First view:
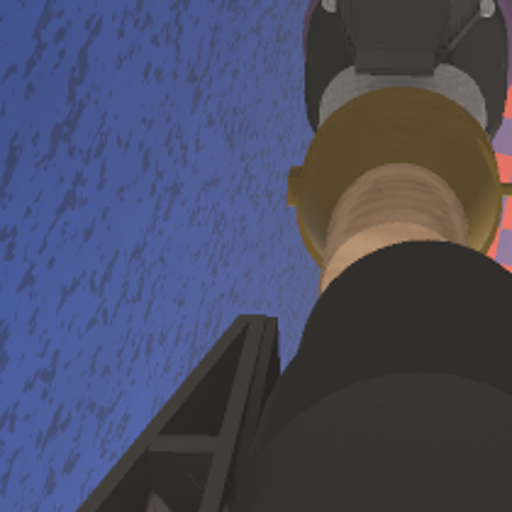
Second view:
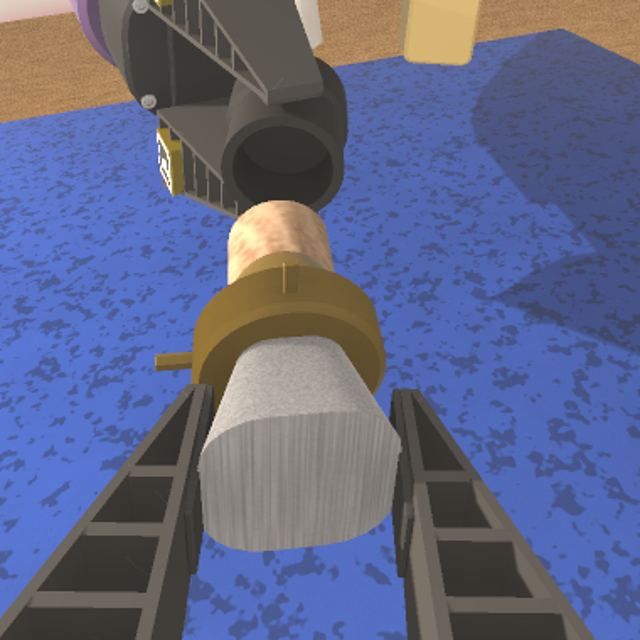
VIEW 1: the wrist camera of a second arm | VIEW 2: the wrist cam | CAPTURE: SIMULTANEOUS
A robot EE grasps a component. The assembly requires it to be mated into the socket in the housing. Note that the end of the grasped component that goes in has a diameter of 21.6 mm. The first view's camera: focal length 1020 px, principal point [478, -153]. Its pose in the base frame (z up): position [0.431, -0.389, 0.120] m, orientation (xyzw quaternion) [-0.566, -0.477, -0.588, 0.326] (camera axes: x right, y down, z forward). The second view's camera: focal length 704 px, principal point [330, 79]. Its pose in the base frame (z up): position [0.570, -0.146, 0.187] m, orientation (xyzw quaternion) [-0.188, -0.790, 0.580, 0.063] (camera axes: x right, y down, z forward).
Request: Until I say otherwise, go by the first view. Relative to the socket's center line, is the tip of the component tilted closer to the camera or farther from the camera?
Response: Farther

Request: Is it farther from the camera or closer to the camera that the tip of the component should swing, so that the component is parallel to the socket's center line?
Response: Closer

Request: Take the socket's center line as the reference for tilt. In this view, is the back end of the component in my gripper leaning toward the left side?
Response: Yes

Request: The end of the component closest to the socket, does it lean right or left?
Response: It leans right.
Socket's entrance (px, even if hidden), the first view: [424, 366]
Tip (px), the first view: [396, 293]
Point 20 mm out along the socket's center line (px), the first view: [426, 295]
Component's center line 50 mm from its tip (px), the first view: [401, 149]
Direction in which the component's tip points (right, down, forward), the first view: [0.06, 0.10, -0.99]
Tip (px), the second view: [278, 237]
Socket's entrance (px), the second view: [282, 169]
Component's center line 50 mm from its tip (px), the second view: [297, 447]
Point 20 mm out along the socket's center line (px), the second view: [277, 220]
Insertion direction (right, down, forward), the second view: [-0.01, -0.44, 0.90]
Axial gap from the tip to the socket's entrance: 20 mm
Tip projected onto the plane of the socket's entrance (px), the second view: [282, 184]
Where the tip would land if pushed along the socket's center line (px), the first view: [388, 365]
